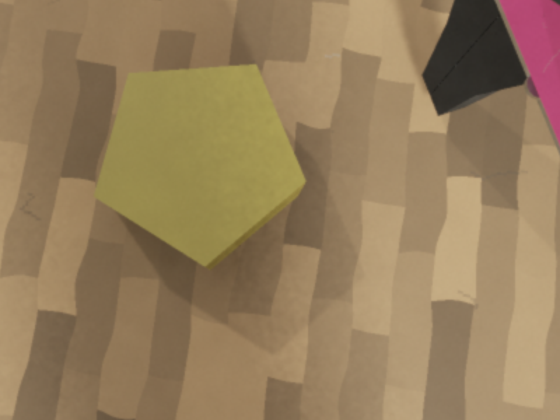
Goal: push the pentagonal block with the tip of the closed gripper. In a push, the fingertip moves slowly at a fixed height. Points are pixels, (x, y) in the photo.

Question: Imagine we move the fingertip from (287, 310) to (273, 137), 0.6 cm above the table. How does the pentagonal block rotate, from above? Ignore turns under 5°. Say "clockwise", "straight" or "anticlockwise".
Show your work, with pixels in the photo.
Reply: In the photo, it goes mostly up.
The center of mass is at (201, 165). Projected to the push's height, it's at (202, 169).
The push's line passes right of the center of mass.
Pushing up, right of the center of mass, turns it counterclockwise.
Answer: anticlockwise
